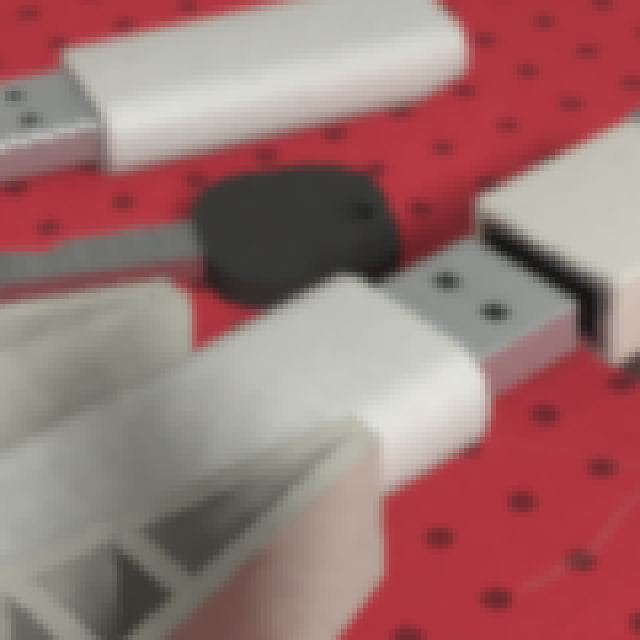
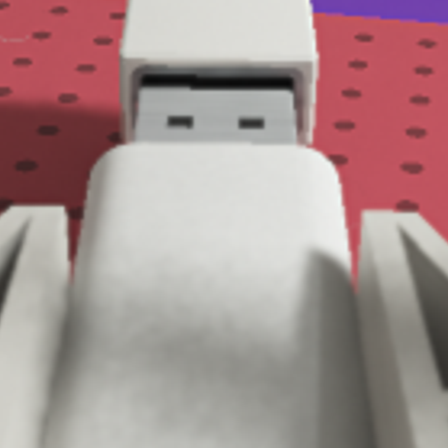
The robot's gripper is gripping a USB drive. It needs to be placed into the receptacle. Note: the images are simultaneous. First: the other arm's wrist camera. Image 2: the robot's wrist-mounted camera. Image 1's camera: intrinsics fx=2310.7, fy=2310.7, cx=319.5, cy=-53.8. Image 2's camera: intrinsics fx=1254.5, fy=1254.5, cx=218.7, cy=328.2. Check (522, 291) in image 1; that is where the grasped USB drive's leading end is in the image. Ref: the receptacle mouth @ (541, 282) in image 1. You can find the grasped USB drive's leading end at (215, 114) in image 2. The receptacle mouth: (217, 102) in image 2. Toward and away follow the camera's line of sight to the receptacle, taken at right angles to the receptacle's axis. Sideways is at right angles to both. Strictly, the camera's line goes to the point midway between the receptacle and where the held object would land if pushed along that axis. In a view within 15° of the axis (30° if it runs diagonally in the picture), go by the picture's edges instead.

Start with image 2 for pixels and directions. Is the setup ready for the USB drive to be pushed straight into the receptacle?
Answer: Yes. It's lined up and straight, so slide it straight in.
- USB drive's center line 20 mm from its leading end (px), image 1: (329, 399)
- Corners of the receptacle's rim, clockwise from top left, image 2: (139, 73), (296, 76), (292, 130), (141, 128)
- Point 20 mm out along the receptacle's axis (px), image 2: (215, 238)
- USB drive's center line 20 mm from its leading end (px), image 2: (213, 254)
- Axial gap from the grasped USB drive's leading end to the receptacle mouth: 1.9 mm
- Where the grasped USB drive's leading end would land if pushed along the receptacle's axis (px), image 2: (215, 103)
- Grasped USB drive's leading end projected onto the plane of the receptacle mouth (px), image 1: (539, 282)
